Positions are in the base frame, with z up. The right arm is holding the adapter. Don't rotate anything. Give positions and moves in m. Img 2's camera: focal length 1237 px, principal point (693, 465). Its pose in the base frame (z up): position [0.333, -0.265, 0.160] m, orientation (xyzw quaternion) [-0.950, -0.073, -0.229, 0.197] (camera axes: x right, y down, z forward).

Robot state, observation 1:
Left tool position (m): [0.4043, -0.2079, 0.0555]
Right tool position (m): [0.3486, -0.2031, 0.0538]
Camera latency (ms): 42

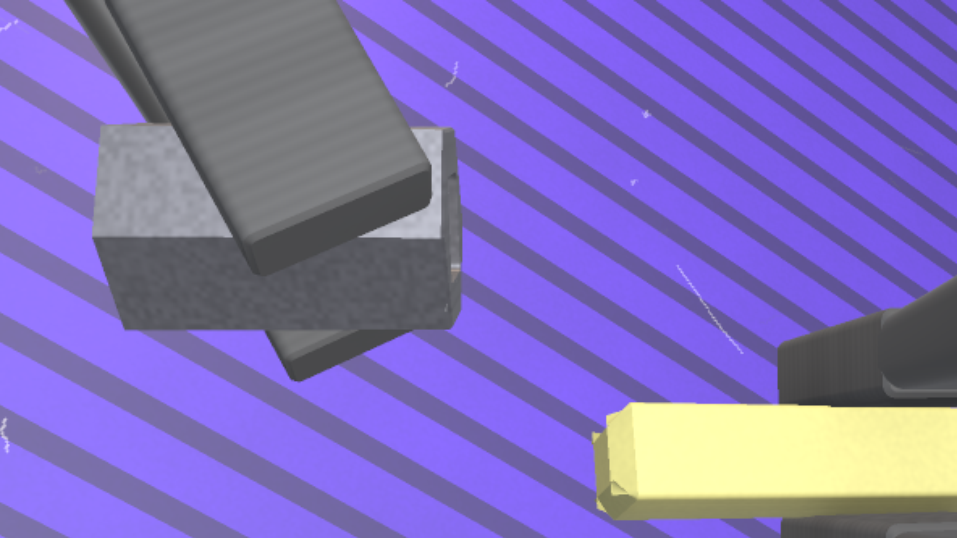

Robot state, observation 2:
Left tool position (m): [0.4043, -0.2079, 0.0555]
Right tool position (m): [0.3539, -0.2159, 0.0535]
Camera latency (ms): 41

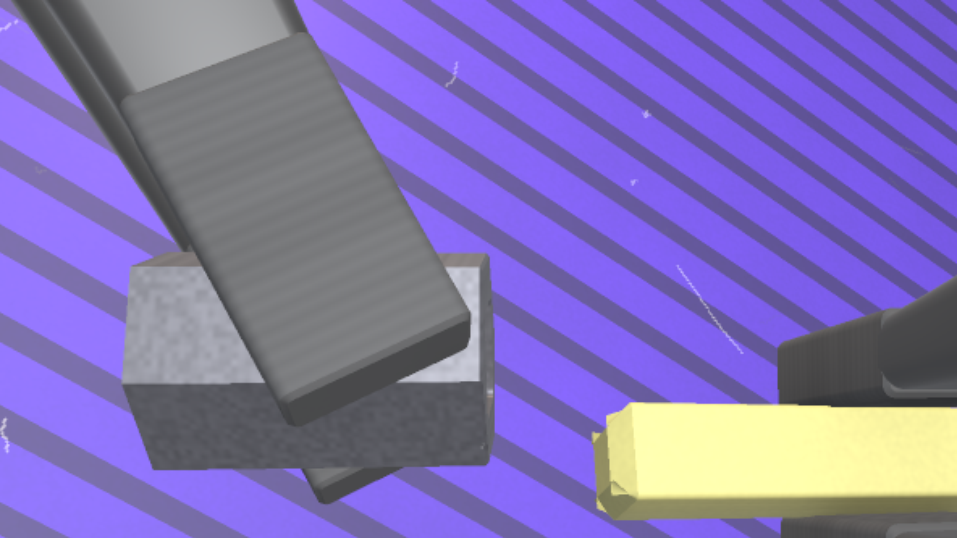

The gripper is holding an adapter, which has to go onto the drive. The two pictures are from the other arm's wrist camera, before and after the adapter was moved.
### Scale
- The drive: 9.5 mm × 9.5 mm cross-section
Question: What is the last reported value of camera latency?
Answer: 41 ms

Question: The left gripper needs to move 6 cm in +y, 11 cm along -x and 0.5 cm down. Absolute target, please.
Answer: [0.2943, -0.1479, 0.0505]
